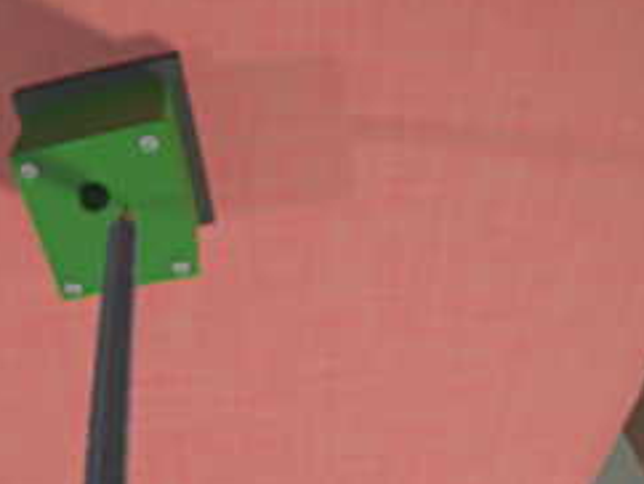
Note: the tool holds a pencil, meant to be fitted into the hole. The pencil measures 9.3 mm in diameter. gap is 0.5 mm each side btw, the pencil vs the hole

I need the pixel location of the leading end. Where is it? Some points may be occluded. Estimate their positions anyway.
[126, 205]

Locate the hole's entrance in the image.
[92, 197]

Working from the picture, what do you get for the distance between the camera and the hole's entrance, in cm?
20.4 cm

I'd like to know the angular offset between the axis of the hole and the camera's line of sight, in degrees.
28°

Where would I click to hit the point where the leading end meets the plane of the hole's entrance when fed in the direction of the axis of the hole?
[126, 205]

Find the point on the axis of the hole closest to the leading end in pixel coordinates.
[92, 197]

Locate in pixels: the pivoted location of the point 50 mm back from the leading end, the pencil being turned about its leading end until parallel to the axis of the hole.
[115, 303]

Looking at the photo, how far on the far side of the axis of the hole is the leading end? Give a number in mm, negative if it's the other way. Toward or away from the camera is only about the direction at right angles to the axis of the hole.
1

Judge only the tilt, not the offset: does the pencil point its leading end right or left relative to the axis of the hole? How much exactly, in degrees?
left, 1°

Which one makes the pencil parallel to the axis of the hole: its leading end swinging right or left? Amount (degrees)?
right, 1°

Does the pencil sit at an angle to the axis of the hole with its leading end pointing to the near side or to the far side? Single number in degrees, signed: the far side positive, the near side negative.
-5

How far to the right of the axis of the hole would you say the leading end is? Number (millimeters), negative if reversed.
10

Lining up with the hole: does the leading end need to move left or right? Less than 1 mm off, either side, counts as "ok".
left

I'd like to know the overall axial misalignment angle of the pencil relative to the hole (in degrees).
5°
